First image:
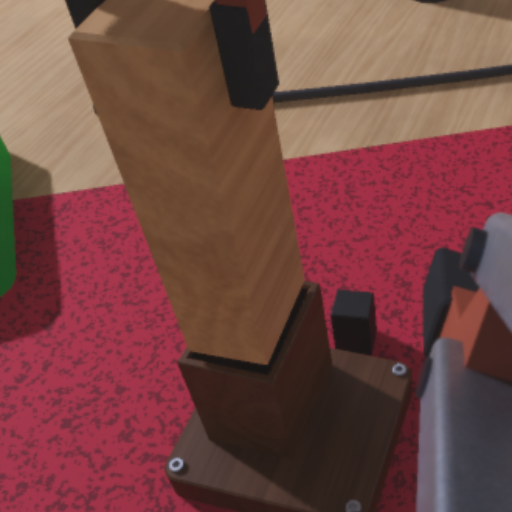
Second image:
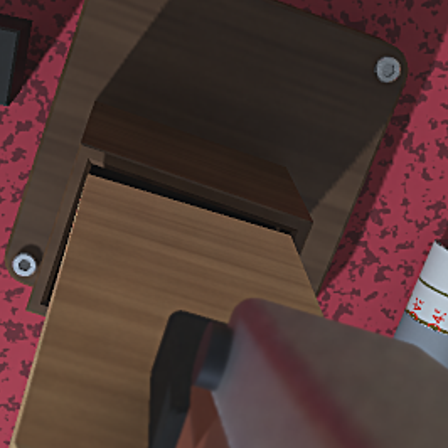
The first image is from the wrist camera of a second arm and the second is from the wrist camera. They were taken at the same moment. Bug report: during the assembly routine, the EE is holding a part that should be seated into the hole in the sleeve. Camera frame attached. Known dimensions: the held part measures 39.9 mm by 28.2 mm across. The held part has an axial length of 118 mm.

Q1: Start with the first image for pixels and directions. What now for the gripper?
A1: It's lined up and straight, so guide it straight in.
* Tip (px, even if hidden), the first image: (249,316)
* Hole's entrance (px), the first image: (251,320)
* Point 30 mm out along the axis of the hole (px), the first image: (235,262)
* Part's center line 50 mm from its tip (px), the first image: (221,211)
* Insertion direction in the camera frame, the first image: [0.01, 0.67, 0.75]
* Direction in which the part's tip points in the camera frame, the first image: [0.01, 0.67, 0.75]
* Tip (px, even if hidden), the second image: (167,272)
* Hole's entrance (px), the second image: (167,267)
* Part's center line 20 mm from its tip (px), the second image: (168,305)
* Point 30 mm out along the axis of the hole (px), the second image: (169,318)
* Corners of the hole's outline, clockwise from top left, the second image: (91,164), (291,233), (239,364), (46,301)
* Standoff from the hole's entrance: 2.5 mm
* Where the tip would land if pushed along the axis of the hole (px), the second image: (167,268)
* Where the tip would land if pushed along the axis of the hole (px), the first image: (251,320)
